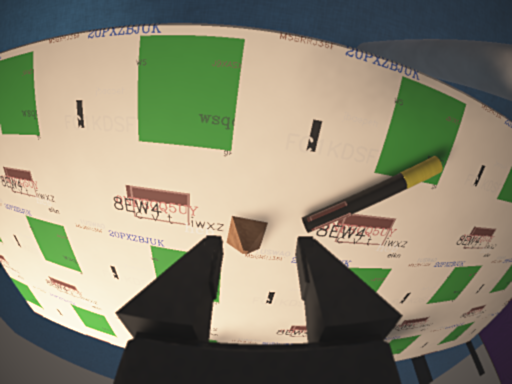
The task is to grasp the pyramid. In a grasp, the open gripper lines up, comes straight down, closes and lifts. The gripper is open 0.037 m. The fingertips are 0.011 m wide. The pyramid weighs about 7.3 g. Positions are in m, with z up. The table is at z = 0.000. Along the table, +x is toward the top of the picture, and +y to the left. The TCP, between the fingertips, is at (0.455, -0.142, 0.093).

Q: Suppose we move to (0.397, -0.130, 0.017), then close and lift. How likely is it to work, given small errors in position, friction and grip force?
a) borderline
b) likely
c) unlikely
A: a

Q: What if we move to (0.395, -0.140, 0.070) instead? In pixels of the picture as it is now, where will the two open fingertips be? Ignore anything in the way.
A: (230, 284) and (281, 284)

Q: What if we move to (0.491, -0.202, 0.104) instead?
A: (360, 197) and (429, 197)
